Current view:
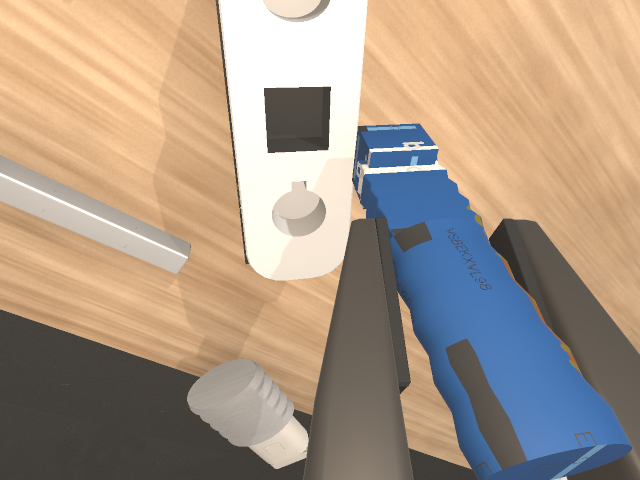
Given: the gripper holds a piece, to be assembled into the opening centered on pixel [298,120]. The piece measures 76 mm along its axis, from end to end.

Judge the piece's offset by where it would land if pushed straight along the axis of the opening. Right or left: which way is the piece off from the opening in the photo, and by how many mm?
Right, 21.6 mm

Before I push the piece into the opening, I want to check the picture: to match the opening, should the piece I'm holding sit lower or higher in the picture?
higher

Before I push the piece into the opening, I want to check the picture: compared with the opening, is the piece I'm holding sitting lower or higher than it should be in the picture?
lower

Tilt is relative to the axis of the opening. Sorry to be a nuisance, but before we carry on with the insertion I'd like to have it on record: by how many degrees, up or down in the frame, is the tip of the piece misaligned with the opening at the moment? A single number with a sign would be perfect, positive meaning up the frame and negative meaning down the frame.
+8°
